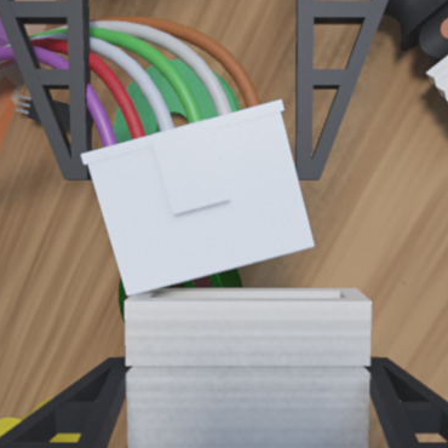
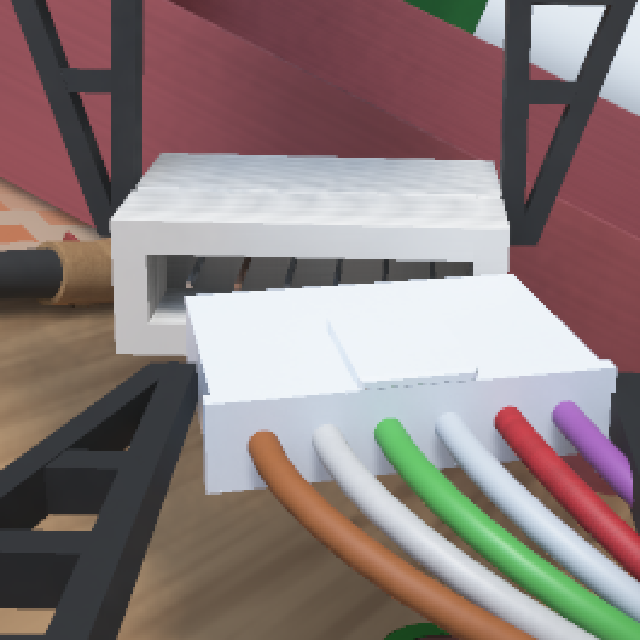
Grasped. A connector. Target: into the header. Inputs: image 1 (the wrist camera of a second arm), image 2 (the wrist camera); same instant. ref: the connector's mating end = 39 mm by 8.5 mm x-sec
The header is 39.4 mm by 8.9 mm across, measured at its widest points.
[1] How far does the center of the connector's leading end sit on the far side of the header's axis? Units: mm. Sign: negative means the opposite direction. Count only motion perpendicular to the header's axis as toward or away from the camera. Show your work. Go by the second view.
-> The second view: leading end at [353, 317], header at [309, 292]
The first view: leading end at [221, 269], header at [248, 294]
Let g be the gap along the axis, d the offset away from the second view's camera, and s the offset to the right in the second view
s ≈ 5.6 mm
In the second view it looks 1.8 mm out along the axis: 0.37 g + 0.93 d - 0.05 s = 1.8
In the first view it looks 5.2 mm out along the axis: 0.99 g + 0.16 d + 0.02 s = 5.2
Solving: g = 5.1 mm, d = 0.2 mm
Answer: 0.2
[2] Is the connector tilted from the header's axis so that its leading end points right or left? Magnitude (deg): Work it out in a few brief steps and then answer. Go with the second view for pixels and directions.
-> Leading end at [353, 317]
20 mm back along its center line: [394, 387]
If it were straight, that would be at [344, 391]
The difference has a component of 49.2 px right
At about 9.73 px/mm, that's 49.2 / 9.73 = 5.1 mm
Its tail end leans asin(5.1 / 20) = 15° that way, so its leading end points left
Answer: Left, 15°
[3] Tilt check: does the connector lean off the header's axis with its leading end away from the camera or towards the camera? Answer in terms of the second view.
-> Away
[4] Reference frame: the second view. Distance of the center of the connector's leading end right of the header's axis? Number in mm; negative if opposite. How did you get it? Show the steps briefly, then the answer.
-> Leading end at [353, 317], header at [309, 292]
Gap along the axis ≈ 5.1 mm
Pushed straight in, it lands at [355, 301]
Its miss has a component of 46.3 px right
Scale that way ≈ 8.23 px/mm
Offset = 46.3 / 8.23 = 5.6 mm
Answer: 5.6
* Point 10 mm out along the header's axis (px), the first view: [248, 246]
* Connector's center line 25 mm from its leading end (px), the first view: [188, 151]
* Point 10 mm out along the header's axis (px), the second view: [302, 324]
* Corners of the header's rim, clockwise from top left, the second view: [146, 253], [473, 261], [470, 330], [148, 323]
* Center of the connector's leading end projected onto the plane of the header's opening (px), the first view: [221, 293]
